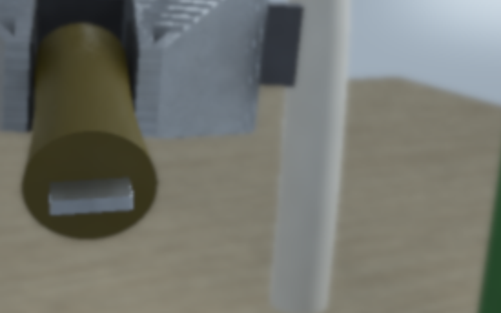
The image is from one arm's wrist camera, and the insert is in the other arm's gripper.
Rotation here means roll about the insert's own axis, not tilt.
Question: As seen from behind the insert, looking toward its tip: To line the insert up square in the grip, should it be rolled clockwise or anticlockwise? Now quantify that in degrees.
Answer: Anticlockwise, 6 degrees
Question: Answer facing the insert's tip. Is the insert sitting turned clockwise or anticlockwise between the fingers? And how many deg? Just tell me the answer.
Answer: Anticlockwise, 6 degrees
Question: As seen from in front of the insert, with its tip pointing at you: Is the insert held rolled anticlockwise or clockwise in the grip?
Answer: Anticlockwise
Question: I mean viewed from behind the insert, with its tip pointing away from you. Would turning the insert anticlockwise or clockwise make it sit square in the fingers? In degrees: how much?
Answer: Anticlockwise, 6 degrees
